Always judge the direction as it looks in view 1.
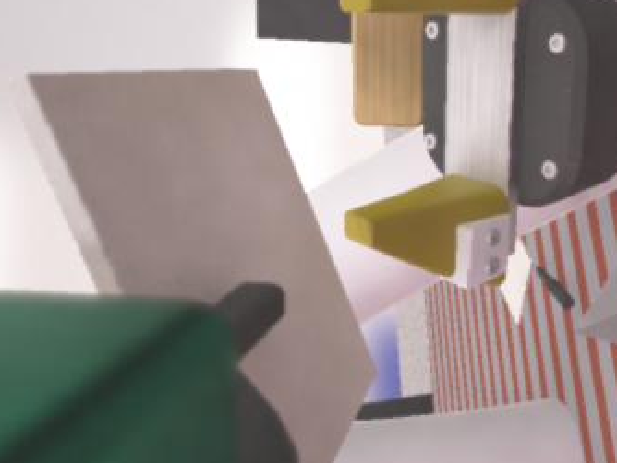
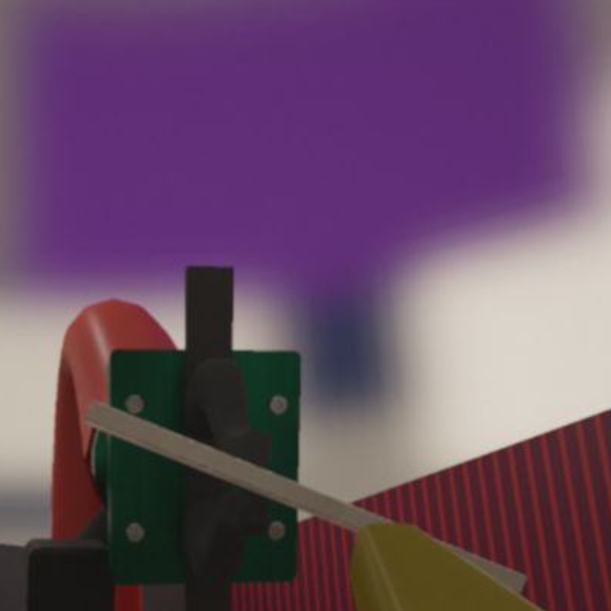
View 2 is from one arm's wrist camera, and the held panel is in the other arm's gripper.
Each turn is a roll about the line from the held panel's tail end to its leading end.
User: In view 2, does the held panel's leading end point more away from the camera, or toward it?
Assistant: toward
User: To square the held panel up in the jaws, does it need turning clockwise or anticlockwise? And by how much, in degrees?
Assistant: 22 deg clockwise
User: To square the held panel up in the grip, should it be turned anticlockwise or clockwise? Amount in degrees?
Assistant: 22 deg clockwise
